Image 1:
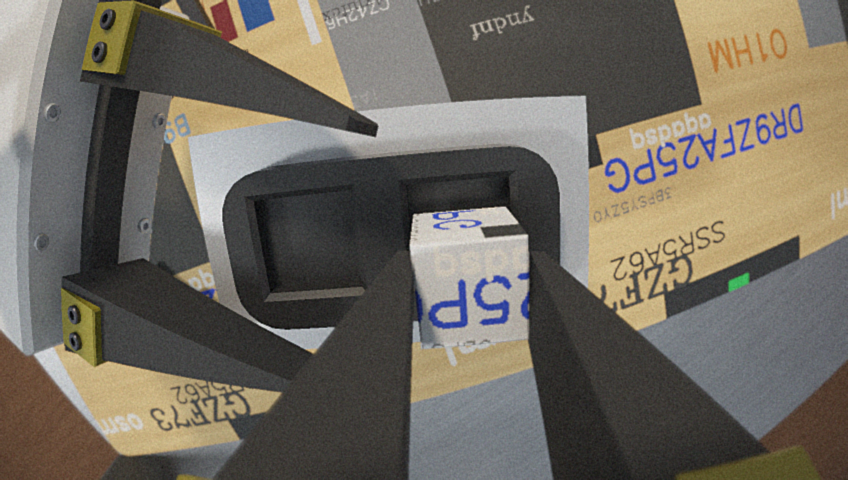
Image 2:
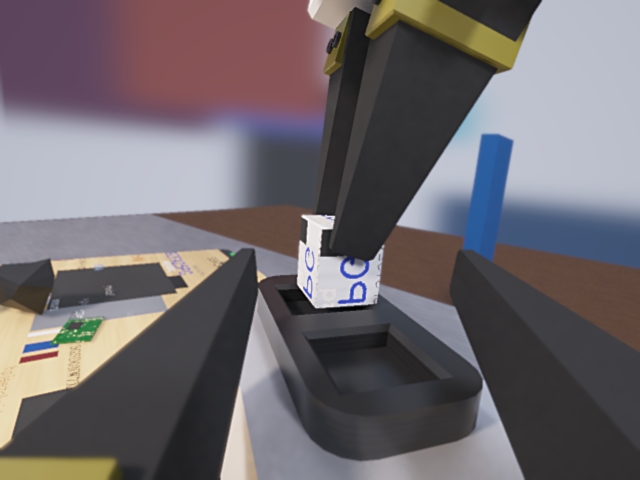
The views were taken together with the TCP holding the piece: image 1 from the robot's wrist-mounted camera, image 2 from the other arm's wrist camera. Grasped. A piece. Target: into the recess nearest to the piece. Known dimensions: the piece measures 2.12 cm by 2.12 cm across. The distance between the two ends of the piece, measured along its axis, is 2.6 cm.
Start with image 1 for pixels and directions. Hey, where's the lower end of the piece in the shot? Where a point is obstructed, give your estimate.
(462, 253)
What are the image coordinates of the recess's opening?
(462, 232)
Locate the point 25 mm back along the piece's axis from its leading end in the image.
(472, 293)
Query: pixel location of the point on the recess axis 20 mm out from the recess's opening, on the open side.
(471, 258)
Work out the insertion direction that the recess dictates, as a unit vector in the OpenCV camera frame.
[-0.01, -0.27, 0.96]
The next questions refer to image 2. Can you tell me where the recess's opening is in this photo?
(320, 296)
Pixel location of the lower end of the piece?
(334, 294)
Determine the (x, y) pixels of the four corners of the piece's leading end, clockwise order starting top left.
(298, 285), (349, 283), (374, 304), (316, 308)
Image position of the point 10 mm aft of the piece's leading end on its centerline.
(337, 267)
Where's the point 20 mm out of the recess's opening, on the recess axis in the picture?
(324, 238)
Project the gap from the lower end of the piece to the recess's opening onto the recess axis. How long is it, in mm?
0.3 mm
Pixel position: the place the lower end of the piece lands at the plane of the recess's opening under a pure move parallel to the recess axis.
(334, 295)
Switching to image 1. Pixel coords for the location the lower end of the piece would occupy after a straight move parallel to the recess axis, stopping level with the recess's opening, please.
(462, 253)
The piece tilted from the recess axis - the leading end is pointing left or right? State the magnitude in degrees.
right, 1°
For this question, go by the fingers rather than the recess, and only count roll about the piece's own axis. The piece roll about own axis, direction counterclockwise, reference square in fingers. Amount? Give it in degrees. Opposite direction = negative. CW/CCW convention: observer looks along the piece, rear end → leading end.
5
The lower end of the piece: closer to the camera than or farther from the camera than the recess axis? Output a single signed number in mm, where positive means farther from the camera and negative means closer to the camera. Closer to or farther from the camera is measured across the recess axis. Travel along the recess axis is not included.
5.0
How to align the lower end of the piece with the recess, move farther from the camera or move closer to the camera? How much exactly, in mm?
closer, 5.0 mm
